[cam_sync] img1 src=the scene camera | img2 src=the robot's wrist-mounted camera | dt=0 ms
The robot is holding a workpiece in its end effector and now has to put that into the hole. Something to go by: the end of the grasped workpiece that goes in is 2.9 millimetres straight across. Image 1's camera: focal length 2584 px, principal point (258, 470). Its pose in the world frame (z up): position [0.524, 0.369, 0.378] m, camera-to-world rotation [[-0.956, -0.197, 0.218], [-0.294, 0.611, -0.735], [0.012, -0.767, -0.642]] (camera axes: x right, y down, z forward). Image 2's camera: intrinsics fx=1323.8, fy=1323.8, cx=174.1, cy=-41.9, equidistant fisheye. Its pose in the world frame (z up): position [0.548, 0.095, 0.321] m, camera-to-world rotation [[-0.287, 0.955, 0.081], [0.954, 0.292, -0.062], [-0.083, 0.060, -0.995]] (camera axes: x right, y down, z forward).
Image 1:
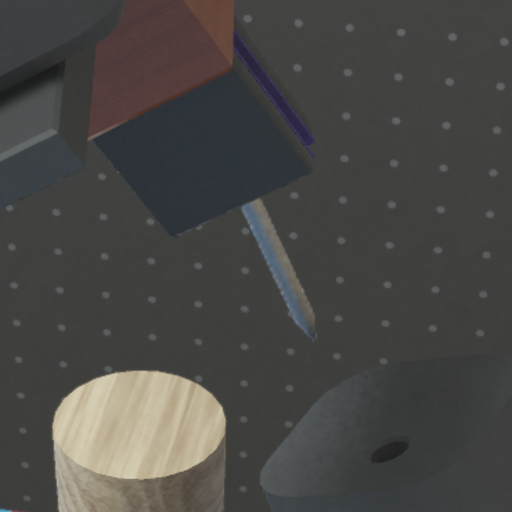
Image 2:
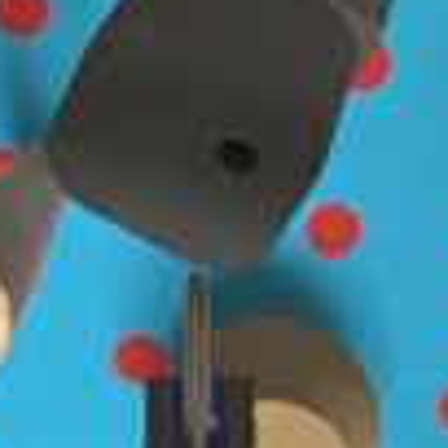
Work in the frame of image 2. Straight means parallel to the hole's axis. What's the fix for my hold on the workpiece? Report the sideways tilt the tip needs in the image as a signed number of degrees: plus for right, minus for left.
14.2°
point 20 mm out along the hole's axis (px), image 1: (336, 326)
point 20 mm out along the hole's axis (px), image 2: (196, 253)
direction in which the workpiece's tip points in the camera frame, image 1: [0.34, 0.67, 0.66]
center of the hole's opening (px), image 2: (235, 159)
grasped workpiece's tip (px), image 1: (314, 340)
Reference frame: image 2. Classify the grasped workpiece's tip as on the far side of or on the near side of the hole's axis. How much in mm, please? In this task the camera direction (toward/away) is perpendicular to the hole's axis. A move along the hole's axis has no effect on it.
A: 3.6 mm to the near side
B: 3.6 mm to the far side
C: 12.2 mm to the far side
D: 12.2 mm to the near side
B
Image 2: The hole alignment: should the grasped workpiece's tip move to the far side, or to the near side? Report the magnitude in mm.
near side, 3.6 mm
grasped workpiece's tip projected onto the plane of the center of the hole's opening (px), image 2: (231, 180)
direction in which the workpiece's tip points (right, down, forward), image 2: [0.00, -0.41, 0.91]
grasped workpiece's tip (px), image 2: (194, 268)
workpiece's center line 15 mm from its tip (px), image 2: (196, 349)
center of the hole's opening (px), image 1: (387, 449)
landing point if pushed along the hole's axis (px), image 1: (363, 454)
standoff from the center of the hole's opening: 18.8 mm
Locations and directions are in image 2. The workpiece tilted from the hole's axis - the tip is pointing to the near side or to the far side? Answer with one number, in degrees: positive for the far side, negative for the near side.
7.3
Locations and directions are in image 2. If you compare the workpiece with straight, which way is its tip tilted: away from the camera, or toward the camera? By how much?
Away from the camera, 7.3 degrees
